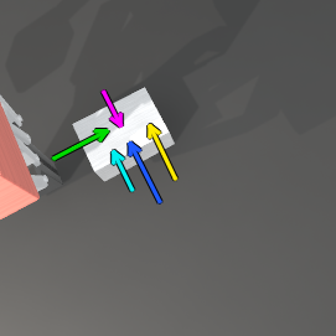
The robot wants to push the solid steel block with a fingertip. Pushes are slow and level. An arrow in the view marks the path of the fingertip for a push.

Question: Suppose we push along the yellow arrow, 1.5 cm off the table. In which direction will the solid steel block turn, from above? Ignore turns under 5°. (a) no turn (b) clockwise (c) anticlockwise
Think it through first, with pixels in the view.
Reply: The push goes from (175, 178) to (150, 125).
In the view, it goes mostly up.
The center of mass is at (124, 134).
The push's line passes right of the center of mass.
Pushing up, right of the center of mass, turns it counterclockwise.
Answer: c
